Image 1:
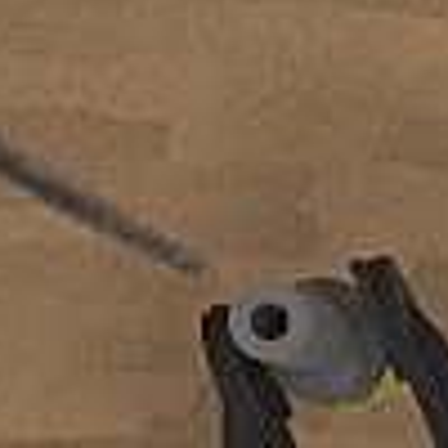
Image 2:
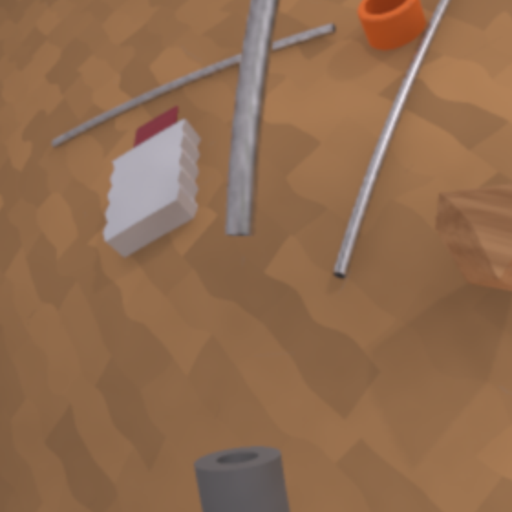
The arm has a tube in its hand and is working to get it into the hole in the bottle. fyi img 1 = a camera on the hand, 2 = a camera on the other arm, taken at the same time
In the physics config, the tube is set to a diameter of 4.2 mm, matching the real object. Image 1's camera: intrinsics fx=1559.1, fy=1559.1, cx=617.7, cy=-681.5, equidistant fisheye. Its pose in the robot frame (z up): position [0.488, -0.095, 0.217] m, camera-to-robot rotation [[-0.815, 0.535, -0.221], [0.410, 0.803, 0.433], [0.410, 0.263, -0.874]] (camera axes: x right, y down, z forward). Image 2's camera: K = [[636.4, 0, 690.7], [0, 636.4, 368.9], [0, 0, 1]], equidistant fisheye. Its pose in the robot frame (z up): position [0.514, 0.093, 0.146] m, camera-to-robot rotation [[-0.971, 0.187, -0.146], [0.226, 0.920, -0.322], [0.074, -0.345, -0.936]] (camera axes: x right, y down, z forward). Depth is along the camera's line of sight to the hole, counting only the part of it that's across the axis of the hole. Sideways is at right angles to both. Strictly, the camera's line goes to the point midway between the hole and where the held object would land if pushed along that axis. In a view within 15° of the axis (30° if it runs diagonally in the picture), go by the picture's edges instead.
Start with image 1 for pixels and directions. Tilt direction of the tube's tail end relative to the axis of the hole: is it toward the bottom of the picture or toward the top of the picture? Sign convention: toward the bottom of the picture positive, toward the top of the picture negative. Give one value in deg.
-1
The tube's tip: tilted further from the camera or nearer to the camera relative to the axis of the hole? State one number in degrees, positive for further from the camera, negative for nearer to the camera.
1
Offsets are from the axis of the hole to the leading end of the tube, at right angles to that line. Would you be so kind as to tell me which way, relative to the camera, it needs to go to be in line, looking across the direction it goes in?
Toward the camera
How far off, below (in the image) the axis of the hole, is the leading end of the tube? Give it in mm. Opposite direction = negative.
-3.2
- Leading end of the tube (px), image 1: [188, 262]
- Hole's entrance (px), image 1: [269, 321]
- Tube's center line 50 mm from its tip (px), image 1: [54, 187]
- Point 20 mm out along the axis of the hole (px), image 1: [231, 306]
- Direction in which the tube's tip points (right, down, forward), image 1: [0.01, 0.67, 0.74]
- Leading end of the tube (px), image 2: [240, 234]
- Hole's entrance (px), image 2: [237, 457]
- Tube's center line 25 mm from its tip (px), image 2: [257, 45]
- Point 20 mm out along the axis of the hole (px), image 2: [222, 289]
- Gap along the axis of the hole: 26.8 mm
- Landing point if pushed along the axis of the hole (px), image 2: [254, 446]
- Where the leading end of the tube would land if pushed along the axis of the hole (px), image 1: [244, 287]
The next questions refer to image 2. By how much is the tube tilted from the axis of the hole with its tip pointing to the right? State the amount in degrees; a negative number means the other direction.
-1
